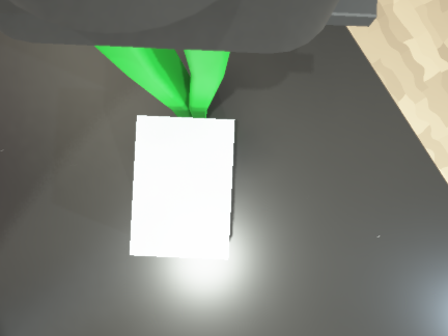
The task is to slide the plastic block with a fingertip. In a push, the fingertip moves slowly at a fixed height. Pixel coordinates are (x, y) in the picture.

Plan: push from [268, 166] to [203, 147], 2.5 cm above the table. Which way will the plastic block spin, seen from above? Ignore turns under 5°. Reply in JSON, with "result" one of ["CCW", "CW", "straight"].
{"result": "CCW"}
